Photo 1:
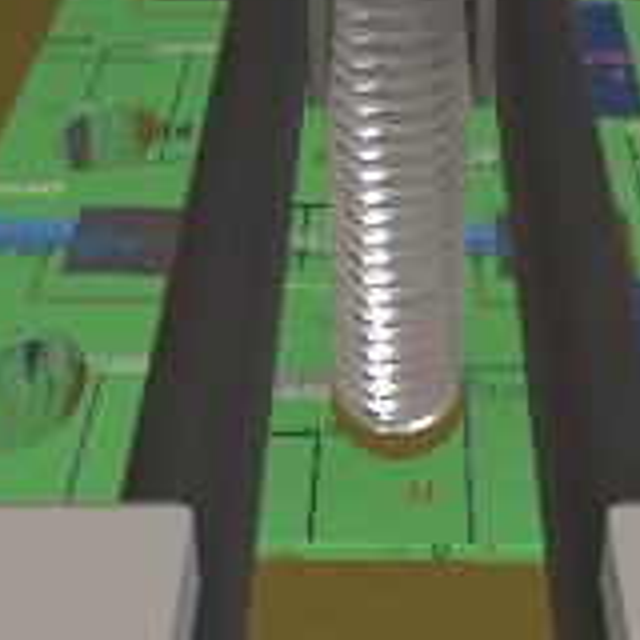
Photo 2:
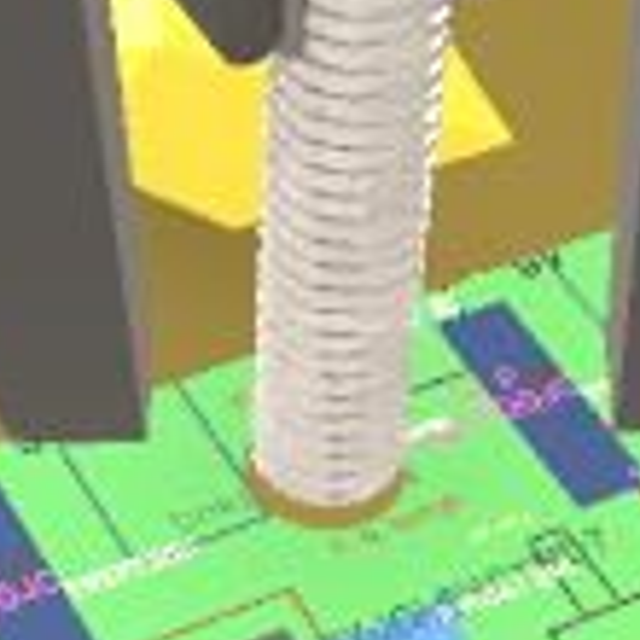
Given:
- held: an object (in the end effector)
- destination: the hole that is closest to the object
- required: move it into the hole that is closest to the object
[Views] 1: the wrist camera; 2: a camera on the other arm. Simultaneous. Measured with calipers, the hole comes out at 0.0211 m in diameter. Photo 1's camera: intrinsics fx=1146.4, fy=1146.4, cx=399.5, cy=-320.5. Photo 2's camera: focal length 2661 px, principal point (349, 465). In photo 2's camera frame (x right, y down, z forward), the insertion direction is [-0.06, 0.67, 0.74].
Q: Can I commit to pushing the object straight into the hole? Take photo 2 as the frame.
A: Yes. It's lined up and straight, so push it straight in.
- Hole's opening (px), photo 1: (397, 391)
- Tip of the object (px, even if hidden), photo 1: (397, 376)
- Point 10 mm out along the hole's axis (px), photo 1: (397, 344)
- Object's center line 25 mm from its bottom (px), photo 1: (397, 253)
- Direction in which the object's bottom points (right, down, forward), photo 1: [0.00, 0.93, 0.36]
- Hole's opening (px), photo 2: (325, 467)
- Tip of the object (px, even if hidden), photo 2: (326, 452)
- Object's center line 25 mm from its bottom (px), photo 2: (337, 312)
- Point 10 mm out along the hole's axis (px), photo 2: (329, 414)
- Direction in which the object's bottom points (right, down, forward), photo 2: [-0.06, 0.67, 0.74]
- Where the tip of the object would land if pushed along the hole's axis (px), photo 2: (325, 468)
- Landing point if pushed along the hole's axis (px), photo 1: (397, 390)

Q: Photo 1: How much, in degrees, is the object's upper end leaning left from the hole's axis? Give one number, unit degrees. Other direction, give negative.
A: 0
